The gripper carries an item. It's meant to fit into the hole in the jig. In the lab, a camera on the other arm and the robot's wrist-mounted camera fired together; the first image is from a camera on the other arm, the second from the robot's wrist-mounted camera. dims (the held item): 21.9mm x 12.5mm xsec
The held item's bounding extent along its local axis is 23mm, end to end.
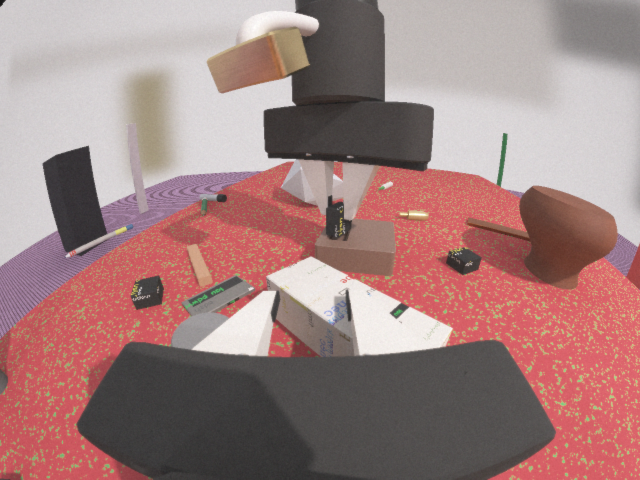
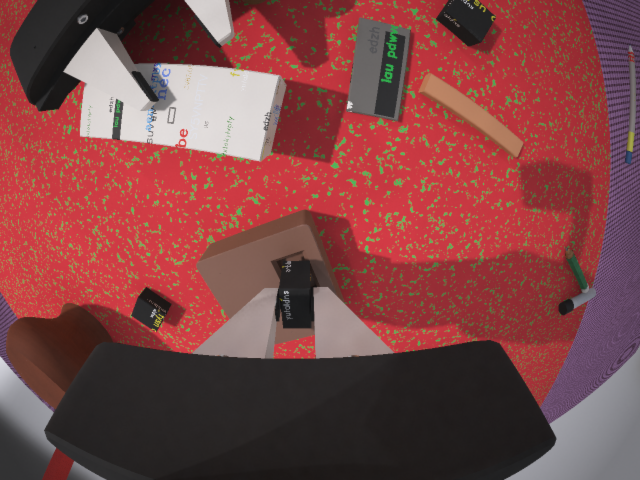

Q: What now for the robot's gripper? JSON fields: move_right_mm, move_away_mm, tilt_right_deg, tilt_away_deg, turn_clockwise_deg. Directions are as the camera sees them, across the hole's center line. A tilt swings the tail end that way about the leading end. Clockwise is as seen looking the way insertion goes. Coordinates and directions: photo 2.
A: {"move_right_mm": 0.0, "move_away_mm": 0.0, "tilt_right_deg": 0, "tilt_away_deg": 0, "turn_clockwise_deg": -19}
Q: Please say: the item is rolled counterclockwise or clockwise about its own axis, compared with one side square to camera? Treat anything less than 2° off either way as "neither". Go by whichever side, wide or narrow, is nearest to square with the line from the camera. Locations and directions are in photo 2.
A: counterclockwise
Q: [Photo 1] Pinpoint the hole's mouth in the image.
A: (339, 233)
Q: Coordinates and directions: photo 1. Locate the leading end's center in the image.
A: (339, 231)
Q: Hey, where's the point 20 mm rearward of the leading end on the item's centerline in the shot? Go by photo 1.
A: (339, 209)
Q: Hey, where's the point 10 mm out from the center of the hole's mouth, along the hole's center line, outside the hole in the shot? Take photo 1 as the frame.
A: (339, 222)
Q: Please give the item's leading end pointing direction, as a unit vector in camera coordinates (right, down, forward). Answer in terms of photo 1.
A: [0.00, 0.89, 0.45]
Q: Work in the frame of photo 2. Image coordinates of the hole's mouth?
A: (297, 278)
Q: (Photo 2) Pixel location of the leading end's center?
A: (297, 279)
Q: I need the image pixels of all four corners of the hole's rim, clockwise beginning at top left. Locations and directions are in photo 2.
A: (275, 263), (302, 254), (318, 291), (293, 298)
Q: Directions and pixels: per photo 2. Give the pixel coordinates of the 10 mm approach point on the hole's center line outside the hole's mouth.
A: (297, 289)
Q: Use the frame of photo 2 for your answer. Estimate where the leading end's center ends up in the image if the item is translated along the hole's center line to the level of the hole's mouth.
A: (297, 278)
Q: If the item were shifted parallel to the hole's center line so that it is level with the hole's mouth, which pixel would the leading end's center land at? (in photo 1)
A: (339, 233)
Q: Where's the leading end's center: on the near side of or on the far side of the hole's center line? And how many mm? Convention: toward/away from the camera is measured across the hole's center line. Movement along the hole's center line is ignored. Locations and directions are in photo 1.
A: 0.0 mm
